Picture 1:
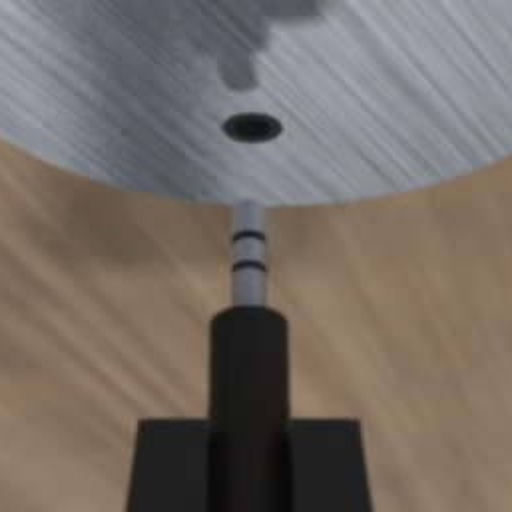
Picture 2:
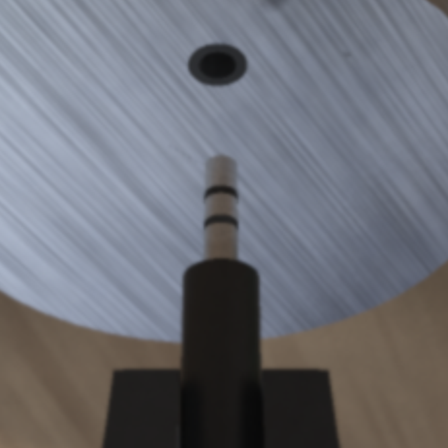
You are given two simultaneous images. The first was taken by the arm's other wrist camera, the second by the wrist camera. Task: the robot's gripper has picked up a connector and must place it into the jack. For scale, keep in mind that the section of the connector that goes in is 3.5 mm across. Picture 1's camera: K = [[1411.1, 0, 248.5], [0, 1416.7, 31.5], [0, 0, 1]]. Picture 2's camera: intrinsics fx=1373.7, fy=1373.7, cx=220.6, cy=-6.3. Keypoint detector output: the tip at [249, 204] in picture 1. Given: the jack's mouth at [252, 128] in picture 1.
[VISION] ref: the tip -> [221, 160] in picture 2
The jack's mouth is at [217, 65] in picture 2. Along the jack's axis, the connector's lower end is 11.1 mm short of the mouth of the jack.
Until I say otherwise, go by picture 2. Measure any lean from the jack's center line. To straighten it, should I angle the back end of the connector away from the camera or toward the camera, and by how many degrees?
Toward the camera, 7 degrees

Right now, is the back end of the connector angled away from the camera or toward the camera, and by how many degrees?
Away from the camera, 7 degrees

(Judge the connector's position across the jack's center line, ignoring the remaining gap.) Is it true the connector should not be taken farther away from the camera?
Yes
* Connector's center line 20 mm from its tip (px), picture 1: [249, 382]
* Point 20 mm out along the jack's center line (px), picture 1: [250, 298]
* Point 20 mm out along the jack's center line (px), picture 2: [219, 205]
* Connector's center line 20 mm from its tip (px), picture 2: [221, 333]
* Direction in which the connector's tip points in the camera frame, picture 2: [0.00, -0.75, 0.66]
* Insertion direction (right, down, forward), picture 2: [-0.01, -0.66, 0.75]
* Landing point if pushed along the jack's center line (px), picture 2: [219, 86]
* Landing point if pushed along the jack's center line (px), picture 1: [250, 112]
